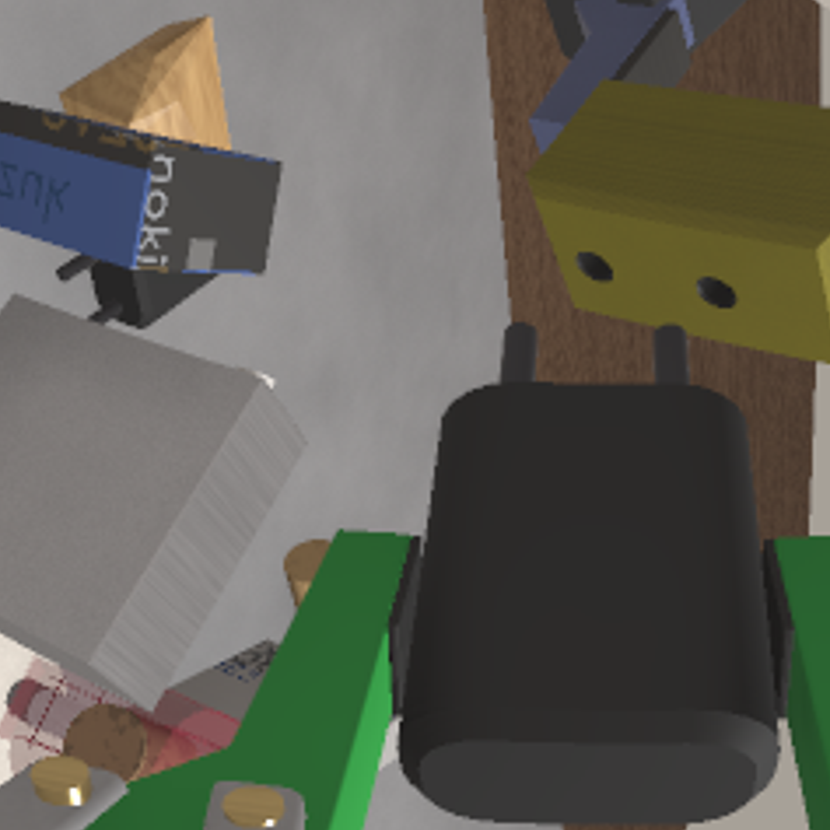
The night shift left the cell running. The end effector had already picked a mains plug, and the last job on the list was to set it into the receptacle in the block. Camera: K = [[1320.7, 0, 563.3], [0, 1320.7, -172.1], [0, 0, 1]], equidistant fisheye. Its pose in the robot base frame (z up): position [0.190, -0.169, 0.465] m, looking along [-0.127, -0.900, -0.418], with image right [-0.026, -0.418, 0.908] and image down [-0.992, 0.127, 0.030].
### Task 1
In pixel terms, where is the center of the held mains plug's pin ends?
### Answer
[595, 333]

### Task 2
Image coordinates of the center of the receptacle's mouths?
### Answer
[653, 280]

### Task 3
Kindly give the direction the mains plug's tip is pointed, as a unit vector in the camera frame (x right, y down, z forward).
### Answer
[0.03, -0.36, 0.93]

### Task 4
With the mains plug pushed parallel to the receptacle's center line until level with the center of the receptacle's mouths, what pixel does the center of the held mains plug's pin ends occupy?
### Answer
[642, 265]

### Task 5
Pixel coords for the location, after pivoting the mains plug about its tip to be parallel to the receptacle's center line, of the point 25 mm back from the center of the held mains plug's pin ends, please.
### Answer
[491, 478]

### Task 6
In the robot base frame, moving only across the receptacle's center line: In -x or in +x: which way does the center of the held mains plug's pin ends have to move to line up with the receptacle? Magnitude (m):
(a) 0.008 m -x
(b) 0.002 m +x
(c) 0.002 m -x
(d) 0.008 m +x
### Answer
c

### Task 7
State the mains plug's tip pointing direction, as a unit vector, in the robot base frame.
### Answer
[0.24, -0.90, -0.37]

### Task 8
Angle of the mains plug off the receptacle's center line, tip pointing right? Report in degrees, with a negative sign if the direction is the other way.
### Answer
-22

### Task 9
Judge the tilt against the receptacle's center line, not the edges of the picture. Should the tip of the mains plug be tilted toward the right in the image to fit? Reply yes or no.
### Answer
yes

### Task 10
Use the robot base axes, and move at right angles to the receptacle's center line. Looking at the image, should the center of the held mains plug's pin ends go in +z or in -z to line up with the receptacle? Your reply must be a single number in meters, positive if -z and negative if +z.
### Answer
-0.001

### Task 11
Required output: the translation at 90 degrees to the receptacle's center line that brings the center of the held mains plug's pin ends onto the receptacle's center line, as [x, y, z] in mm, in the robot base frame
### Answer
[-2.4, -0.7, 1.4]

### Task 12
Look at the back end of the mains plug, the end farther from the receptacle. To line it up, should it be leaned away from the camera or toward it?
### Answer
Away

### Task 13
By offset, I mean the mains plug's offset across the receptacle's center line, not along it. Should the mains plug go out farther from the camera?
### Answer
Yes

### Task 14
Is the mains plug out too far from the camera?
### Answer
No

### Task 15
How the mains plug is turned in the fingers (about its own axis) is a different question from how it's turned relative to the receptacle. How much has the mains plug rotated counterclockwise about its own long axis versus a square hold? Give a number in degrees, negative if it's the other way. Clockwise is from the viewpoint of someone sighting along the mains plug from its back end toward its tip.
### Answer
0

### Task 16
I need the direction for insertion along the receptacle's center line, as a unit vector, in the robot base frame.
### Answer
[0.36, -0.92, 0.14]

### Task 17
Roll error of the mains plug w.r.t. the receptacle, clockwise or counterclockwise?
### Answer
clockwise

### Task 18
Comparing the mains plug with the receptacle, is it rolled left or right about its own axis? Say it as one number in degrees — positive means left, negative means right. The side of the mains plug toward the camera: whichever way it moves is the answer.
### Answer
-14
